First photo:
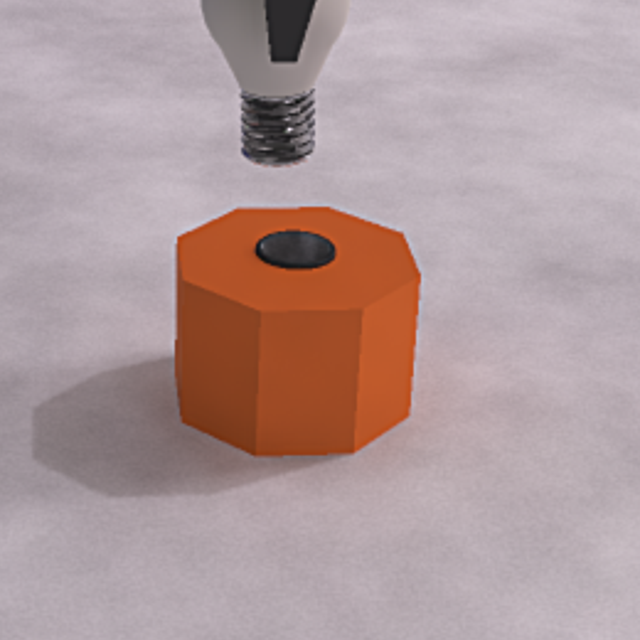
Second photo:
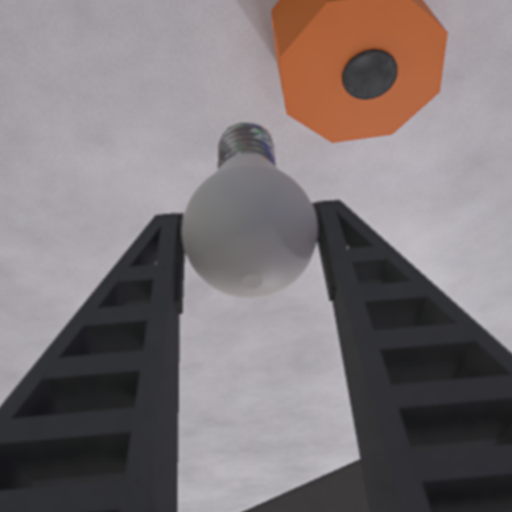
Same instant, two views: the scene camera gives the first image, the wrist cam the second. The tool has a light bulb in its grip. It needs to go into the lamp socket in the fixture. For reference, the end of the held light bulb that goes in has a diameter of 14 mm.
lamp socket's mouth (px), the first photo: (295, 246)
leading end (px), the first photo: (278, 153)
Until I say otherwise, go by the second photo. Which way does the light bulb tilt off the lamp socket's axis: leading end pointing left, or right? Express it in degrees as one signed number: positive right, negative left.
0
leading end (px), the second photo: (246, 144)
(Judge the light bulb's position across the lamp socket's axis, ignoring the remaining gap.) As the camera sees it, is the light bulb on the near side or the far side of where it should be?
the near side
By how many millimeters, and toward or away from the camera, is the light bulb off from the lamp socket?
16.2 mm toward the camera.
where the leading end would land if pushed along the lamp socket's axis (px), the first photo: (271, 335)
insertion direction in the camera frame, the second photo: [-0.06, -0.67, 0.74]
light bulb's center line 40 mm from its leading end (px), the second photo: (251, 266)
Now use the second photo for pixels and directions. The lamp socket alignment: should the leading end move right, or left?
right
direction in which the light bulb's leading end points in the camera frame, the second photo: [-0.04, -0.63, 0.77]
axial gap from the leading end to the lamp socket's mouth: 38.6 mm
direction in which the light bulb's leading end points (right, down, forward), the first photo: [0.03, 0.89, 0.46]
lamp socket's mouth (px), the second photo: (370, 76)
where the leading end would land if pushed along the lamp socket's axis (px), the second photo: (240, 67)
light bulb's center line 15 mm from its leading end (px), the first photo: (276, 77)
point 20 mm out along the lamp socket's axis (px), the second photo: (386, 112)
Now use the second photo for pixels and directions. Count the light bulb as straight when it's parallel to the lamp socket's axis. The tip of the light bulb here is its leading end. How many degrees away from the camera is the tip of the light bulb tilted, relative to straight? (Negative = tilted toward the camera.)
3°
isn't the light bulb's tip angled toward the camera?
no
